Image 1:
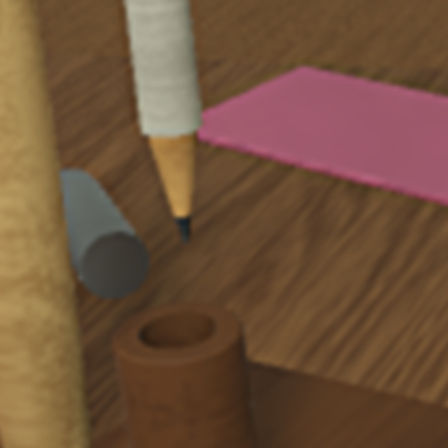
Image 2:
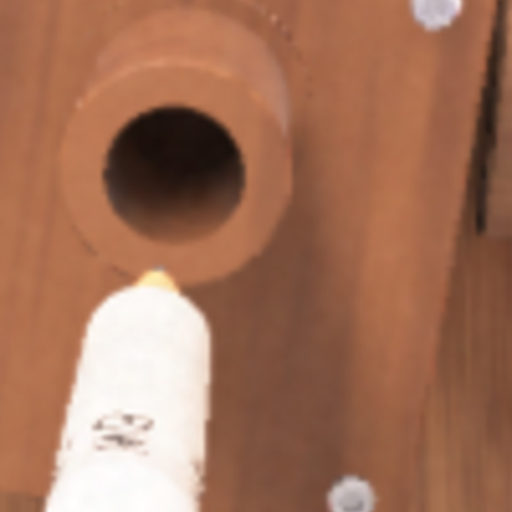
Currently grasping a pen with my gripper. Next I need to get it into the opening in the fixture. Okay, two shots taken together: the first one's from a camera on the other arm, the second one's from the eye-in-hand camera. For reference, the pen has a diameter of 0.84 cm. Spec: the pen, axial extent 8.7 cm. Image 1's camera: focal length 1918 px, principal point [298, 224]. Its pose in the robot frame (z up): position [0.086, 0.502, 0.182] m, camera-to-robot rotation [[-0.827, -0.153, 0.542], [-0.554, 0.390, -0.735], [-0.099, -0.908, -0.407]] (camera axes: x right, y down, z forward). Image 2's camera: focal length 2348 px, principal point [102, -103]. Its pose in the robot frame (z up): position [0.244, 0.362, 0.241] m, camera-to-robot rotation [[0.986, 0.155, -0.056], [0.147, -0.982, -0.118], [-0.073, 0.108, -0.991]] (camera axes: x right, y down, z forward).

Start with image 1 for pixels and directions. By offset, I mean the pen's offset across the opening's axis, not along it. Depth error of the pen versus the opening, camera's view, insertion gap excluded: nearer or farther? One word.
farther
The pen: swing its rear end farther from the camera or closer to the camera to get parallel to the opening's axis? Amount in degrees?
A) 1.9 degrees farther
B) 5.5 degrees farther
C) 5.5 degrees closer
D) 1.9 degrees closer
D
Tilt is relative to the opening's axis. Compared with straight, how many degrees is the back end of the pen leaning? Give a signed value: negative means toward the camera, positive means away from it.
+1.9°
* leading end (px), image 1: [185, 241]
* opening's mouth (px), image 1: [177, 330]
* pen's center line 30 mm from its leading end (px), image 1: [161, 34]
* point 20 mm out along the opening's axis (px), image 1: [159, 200]
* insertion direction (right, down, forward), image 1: [0.10, 0.91, 0.41]
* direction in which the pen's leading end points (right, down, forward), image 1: [0.09, 0.92, 0.38]
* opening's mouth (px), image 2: [174, 175]
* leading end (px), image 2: [159, 270]
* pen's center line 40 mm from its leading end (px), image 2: [128, 482]
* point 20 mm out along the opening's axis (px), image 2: [162, 239]
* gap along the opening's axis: 12 mm
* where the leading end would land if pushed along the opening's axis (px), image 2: [166, 231]
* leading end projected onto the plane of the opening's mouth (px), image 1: [196, 316]
